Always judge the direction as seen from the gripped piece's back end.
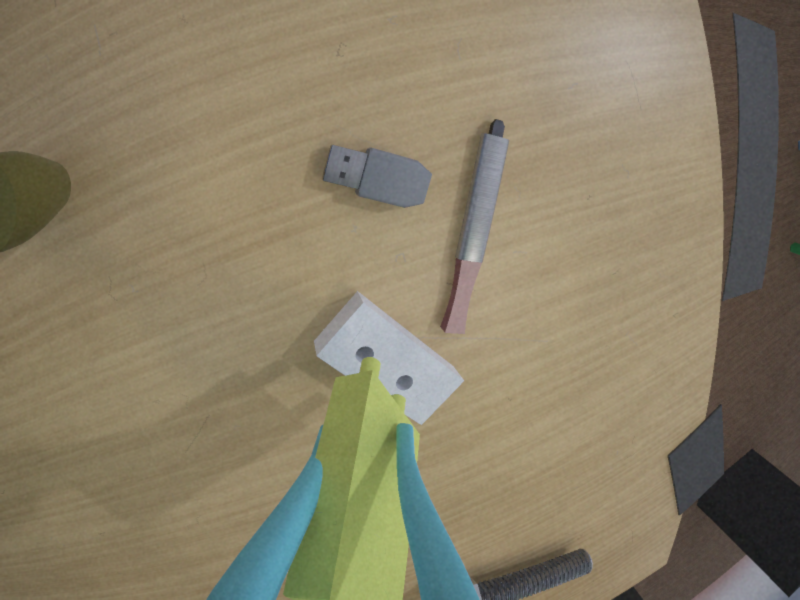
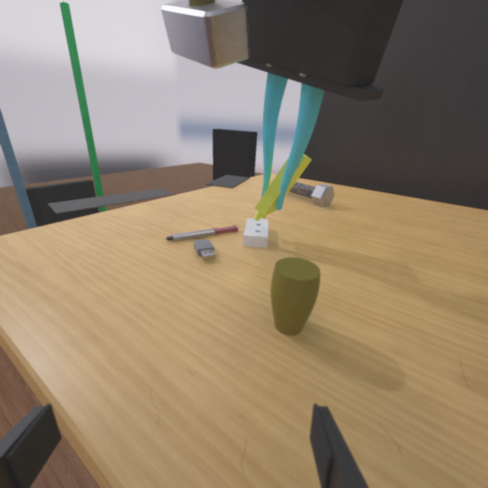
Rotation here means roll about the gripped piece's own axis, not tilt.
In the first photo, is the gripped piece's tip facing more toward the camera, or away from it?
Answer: away

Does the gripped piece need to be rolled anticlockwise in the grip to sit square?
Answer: no
